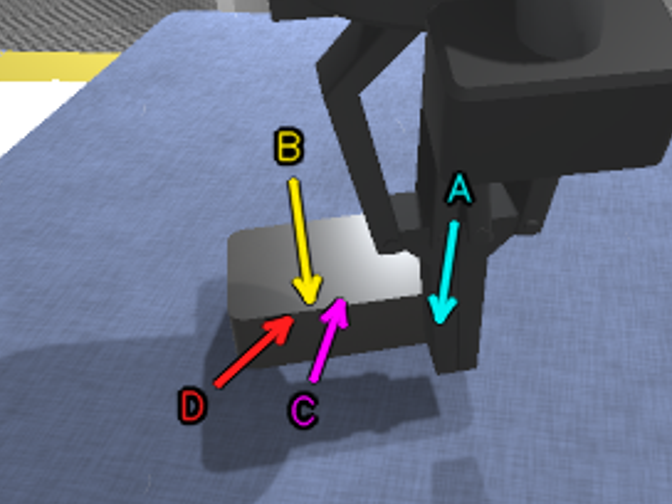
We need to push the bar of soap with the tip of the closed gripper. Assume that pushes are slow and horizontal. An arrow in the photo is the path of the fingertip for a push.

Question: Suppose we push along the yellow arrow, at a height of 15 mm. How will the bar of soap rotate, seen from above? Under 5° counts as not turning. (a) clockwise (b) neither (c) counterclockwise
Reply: c
